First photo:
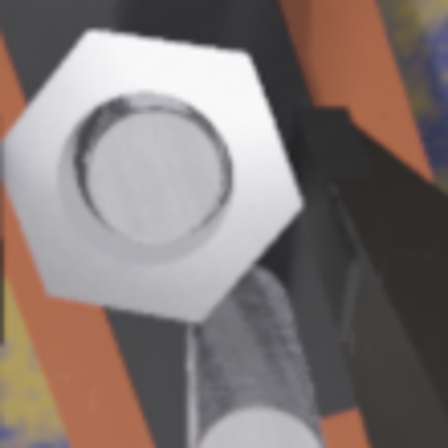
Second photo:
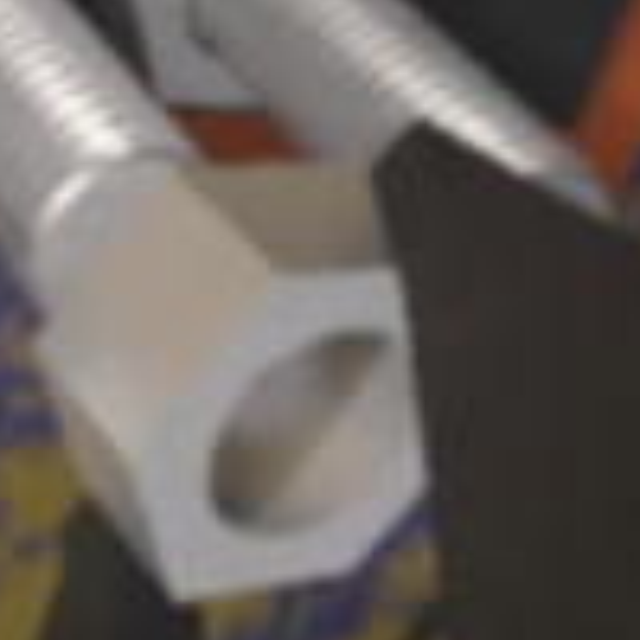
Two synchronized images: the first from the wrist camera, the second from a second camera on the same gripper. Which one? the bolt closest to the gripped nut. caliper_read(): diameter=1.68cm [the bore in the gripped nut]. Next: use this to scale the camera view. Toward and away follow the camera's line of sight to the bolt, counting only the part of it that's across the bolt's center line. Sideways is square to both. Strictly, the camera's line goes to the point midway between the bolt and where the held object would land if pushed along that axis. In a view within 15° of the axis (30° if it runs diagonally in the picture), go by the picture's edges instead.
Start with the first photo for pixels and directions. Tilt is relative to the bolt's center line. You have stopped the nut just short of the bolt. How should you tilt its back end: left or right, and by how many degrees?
Right, 3°
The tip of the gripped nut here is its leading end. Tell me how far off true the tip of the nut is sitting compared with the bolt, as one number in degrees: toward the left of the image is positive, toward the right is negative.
-3°
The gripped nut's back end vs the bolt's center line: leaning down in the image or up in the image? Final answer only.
up
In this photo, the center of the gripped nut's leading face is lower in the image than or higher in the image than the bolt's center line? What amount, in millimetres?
higher, 3.2 mm
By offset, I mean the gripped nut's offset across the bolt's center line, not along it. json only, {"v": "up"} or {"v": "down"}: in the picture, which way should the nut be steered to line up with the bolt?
{"v": "down"}
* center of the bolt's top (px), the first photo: x=154, y=176
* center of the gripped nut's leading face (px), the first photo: x=154, y=162
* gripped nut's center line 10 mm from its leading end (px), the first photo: x=147, y=174
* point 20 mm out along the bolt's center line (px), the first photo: x=151, y=218
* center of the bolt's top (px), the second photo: x=131, y=246
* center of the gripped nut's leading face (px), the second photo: x=212, y=323
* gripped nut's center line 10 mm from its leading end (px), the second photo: x=288, y=404
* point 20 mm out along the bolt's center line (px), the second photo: x=253, y=409
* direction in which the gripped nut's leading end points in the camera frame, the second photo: [-0.46, -0.58, 0.67]
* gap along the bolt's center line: 8.3 mm
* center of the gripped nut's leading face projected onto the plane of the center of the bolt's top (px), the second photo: x=163, y=260
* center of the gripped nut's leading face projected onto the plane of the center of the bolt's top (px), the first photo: x=155, y=147
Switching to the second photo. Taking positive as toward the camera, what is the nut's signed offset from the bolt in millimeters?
-2.9 mm
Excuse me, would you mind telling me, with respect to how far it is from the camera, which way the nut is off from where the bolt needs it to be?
Too far from the camera
